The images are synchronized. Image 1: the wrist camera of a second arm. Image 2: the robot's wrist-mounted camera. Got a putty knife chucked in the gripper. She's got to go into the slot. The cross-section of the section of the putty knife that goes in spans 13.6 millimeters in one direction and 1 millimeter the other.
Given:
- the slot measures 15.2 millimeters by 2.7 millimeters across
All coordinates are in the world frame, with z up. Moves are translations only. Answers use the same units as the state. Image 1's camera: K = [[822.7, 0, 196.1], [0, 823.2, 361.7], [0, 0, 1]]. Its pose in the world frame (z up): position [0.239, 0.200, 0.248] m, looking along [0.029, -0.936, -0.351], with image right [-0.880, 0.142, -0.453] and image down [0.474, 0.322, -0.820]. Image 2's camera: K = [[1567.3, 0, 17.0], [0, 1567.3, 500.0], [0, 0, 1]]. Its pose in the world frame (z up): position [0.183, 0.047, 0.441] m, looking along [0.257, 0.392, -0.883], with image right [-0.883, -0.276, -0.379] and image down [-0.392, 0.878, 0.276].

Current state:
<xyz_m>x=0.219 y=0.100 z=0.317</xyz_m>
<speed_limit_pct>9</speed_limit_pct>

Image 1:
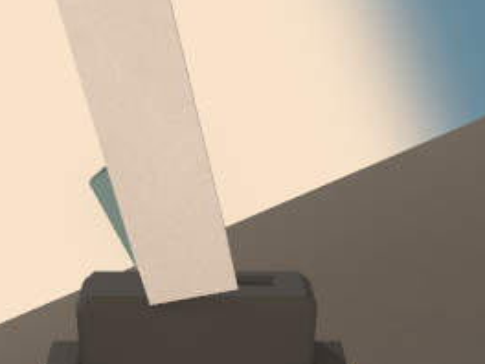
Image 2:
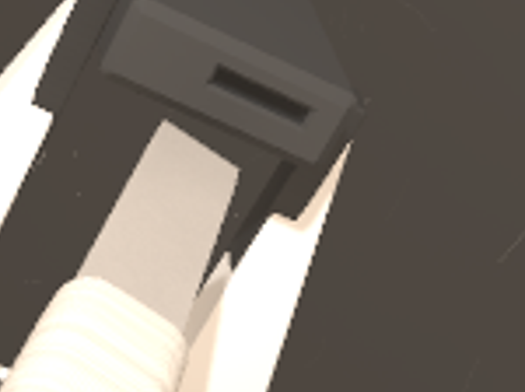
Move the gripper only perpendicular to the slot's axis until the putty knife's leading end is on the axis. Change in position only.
x=-0.006 y=-0.009 z=-0.001
